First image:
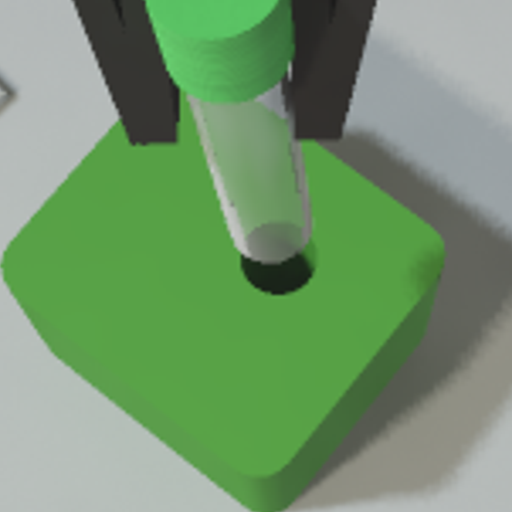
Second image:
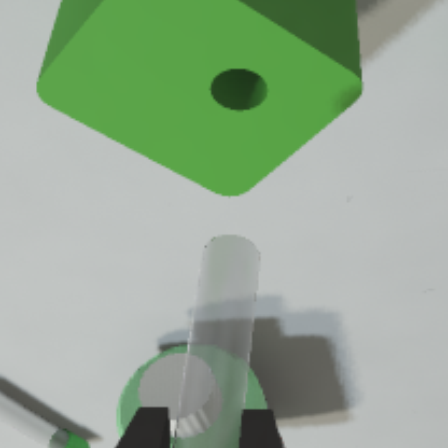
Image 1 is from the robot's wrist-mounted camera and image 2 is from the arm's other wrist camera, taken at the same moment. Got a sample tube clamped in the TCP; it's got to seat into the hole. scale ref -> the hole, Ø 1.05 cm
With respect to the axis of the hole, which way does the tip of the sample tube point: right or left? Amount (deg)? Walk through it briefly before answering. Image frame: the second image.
Tip at (232, 251)
30 mm back along its center line: (211, 410)
If it were straight, that would be at (223, 413)
The difference has a component of 12.4 px left
At about 6.88 px/mm, that's 12.4 / 6.88 = 1.8 mm
Its rear end leans asin(1.8 / 30) = 3° that way, so its tip points right
=> right, 3°
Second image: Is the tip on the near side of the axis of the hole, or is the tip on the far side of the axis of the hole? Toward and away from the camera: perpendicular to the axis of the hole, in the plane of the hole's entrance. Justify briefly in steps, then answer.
The second image: tip at (232, 251), hole at (239, 89)
The first image: tip at (271, 226), hole at (278, 257)
Let g be the gap along the axis, d the offset away from the second image's camera, and s the offset to the right in the second image
s ≈ 0.4 mm
In the second image it looks 26.5 mm out along the axis: 0.68 g + 0.73 d = 26.5
In the first image it looks 3.6 mm out along the axis: 0.31 g - 0.94 d - 0.13 s = 3.6
Solving: g = 31.9 mm, d = 6.6 mm
=> far side
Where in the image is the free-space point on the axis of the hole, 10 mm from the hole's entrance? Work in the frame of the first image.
(276, 233)
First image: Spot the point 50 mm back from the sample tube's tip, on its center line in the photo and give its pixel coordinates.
(220, 7)
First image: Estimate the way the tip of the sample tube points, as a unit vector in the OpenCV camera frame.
[0.04, 0.31, 0.95]
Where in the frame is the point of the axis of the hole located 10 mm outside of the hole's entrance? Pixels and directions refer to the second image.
(236, 129)
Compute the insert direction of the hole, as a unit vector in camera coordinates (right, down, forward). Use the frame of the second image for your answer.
[0.01, -0.71, 0.70]
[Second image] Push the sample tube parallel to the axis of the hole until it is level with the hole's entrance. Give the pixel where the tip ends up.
(239, 116)
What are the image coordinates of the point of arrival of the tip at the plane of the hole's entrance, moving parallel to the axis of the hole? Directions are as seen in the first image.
(278, 305)
